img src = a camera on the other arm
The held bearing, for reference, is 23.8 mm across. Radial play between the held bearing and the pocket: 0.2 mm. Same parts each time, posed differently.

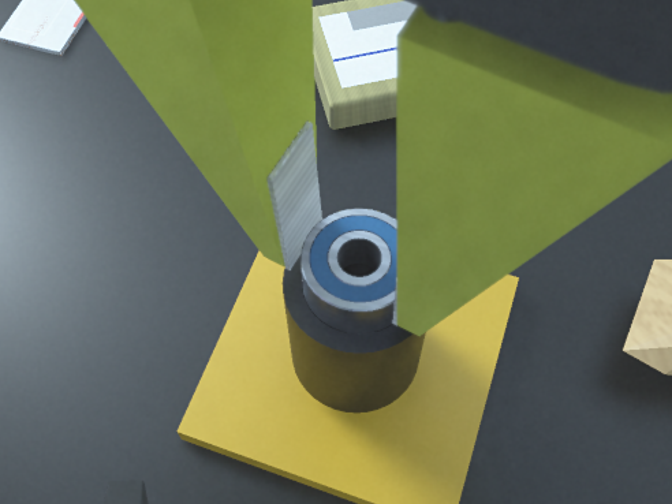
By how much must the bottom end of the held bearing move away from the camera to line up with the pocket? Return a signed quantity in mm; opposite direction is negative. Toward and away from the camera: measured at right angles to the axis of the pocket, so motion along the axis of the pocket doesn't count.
0
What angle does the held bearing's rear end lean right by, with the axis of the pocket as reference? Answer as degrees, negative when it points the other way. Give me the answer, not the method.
0
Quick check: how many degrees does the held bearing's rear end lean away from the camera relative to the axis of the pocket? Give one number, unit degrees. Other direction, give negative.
0
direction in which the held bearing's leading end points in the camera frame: [0.04, 0.49, 0.87]

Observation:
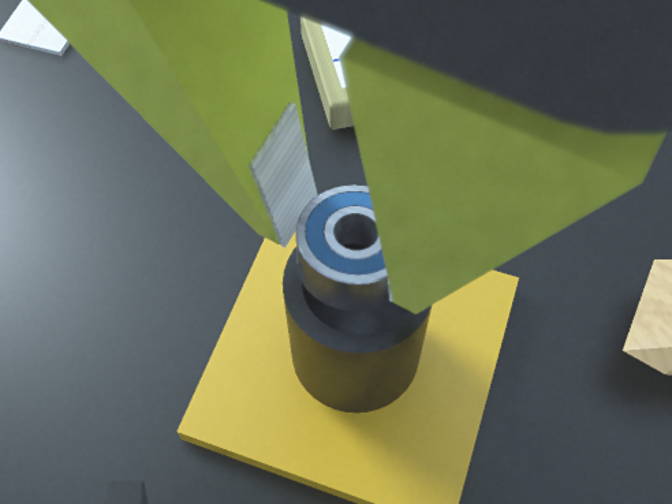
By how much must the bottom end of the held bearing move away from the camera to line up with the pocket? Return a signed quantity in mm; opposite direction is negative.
-2
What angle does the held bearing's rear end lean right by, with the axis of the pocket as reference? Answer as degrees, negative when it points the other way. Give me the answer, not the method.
2
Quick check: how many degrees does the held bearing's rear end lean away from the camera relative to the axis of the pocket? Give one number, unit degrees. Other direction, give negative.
4
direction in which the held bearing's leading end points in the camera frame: [0.00, 0.55, 0.83]

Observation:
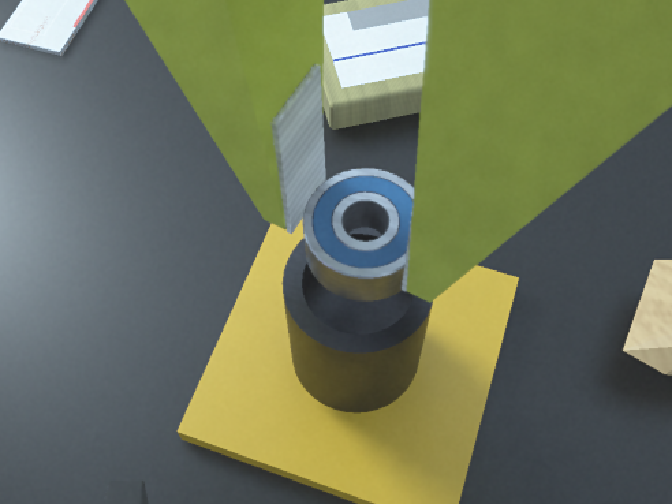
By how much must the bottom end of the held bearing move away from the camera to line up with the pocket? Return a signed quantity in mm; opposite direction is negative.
-2
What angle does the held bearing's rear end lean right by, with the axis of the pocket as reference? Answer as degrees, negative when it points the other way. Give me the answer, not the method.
-1
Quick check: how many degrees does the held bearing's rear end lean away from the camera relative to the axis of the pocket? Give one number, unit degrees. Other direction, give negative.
-2
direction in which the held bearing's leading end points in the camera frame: [0.05, 0.46, 0.89]

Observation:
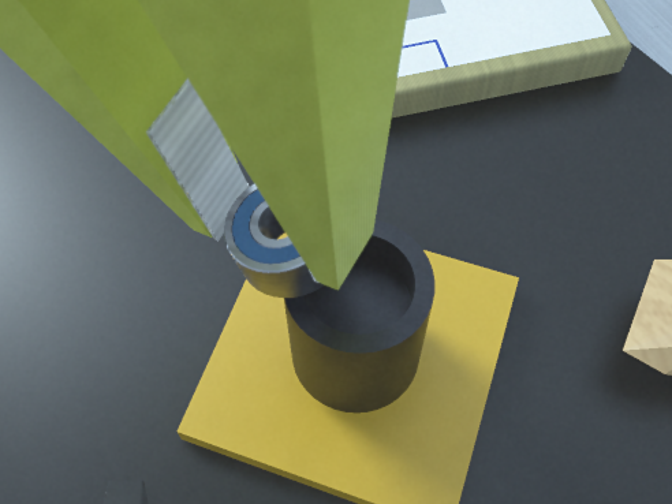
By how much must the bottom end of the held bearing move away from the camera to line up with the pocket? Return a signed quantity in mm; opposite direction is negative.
-6
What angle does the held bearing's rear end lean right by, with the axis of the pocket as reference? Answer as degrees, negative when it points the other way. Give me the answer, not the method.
-12
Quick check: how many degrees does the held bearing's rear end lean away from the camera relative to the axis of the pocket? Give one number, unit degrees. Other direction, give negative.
2
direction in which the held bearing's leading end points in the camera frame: [0.24, 0.51, 0.82]

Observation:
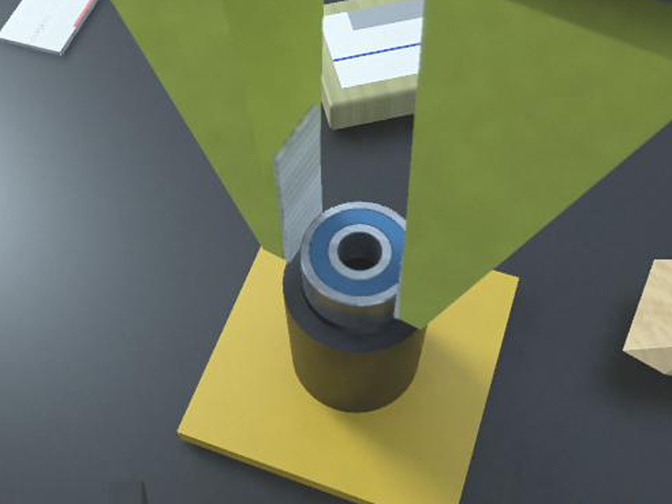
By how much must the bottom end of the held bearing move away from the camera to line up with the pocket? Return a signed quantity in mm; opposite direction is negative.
0
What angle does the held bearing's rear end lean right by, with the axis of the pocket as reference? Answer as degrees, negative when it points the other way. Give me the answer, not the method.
0
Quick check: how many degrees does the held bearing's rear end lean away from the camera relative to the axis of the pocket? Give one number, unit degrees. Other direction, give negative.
0
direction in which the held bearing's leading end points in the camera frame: [0.04, 0.49, 0.87]

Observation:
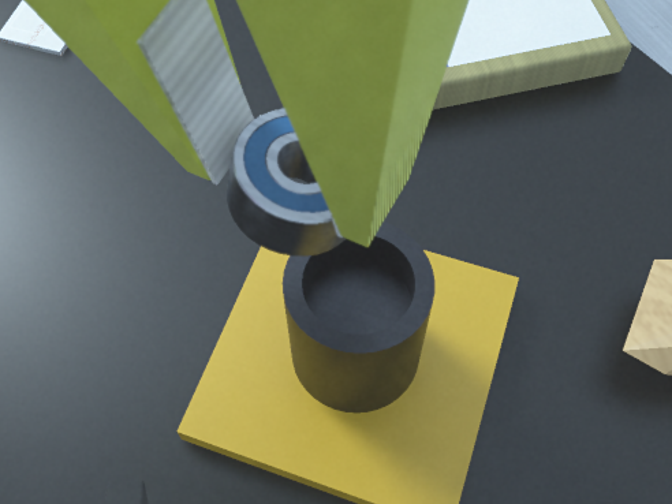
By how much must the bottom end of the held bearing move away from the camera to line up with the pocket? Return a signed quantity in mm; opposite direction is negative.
0
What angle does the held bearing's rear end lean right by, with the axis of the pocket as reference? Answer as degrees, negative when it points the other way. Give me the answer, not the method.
12
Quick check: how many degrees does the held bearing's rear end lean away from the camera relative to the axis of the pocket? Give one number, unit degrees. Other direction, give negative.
1
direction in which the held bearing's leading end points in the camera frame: [-0.17, 0.51, 0.84]

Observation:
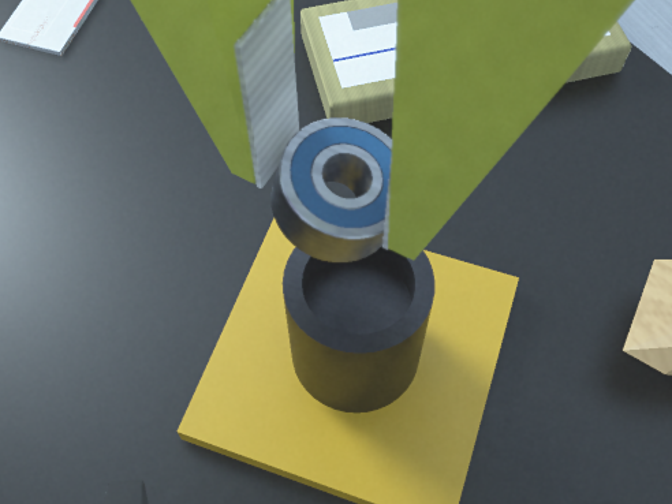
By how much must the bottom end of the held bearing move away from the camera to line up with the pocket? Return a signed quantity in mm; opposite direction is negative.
-3
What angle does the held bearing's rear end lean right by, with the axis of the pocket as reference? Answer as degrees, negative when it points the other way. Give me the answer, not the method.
13
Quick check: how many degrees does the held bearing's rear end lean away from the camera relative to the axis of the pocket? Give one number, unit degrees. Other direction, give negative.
-6
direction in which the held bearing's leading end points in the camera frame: [-0.18, 0.39, 0.90]

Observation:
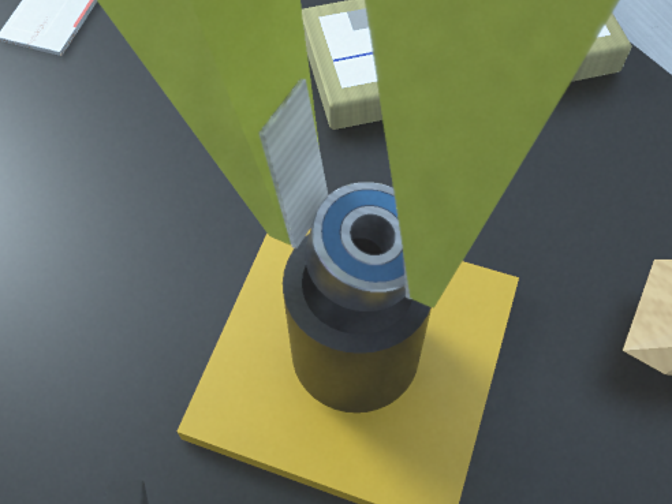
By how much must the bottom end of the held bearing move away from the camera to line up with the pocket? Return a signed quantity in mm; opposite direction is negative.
-2
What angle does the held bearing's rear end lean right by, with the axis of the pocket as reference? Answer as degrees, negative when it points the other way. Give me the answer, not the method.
10
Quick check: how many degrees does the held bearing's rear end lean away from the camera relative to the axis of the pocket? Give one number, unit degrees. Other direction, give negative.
-4
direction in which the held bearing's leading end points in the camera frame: [-0.13, 0.42, 0.90]
